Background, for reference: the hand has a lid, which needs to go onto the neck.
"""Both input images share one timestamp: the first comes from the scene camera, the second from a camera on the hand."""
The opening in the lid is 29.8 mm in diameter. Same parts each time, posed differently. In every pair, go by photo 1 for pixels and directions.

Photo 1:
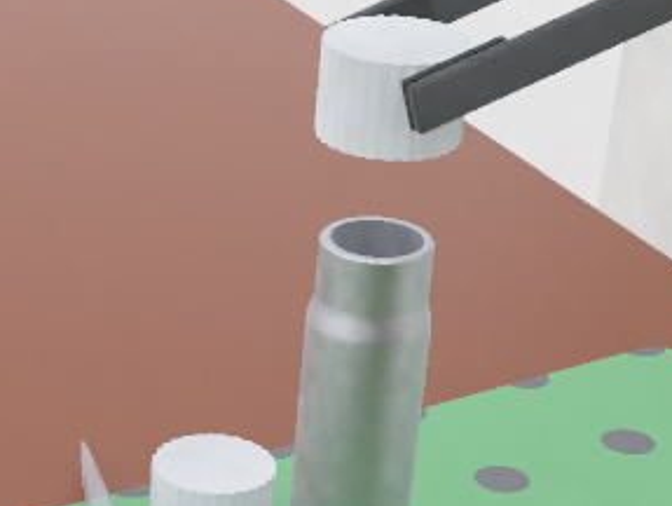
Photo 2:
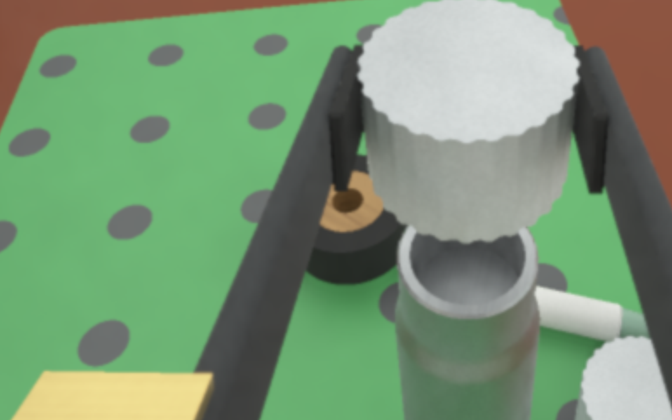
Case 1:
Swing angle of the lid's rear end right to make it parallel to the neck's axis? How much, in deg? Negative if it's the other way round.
0
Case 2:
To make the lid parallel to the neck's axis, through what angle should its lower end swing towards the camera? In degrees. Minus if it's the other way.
0
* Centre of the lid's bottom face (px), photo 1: (387, 133)

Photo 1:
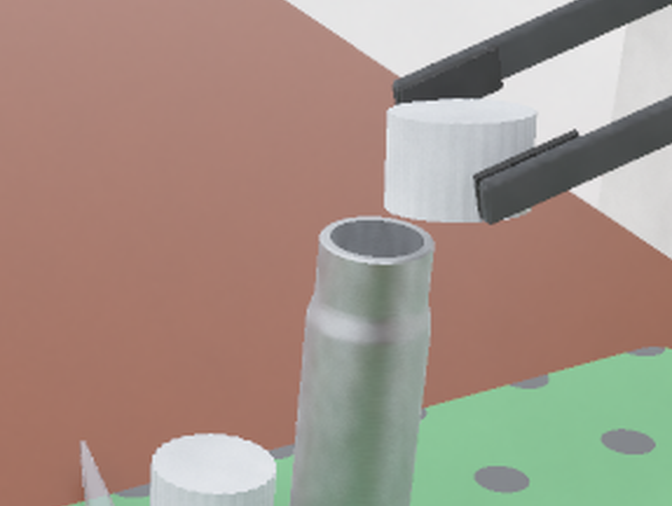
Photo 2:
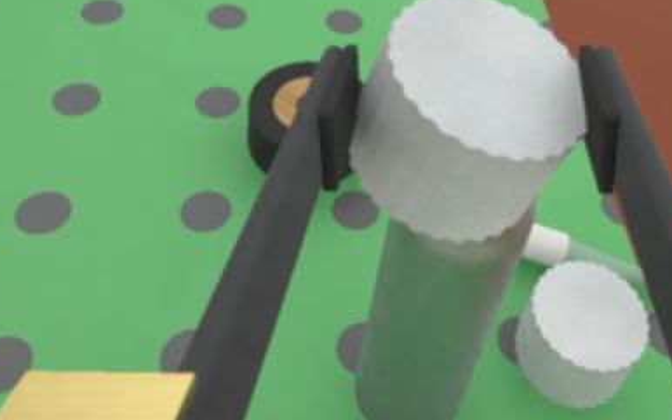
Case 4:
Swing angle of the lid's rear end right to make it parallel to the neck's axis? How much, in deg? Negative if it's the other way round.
4
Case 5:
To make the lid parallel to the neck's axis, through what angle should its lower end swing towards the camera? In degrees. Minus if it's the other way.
-10
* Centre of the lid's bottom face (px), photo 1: (457, 207)
